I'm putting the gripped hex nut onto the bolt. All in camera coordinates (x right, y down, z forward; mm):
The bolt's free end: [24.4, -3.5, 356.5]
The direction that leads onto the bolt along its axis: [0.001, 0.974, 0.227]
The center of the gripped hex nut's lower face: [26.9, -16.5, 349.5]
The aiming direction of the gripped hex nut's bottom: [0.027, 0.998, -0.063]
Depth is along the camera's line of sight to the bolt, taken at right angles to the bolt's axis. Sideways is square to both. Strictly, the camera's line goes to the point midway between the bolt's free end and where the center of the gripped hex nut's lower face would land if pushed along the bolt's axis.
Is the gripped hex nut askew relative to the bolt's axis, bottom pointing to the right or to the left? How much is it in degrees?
3 degrees right

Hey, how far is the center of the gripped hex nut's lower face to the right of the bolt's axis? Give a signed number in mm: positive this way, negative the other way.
3

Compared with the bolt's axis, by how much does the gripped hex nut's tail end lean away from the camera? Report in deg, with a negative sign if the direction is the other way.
17

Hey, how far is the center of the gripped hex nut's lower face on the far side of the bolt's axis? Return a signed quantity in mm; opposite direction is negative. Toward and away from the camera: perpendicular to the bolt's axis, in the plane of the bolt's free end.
-4
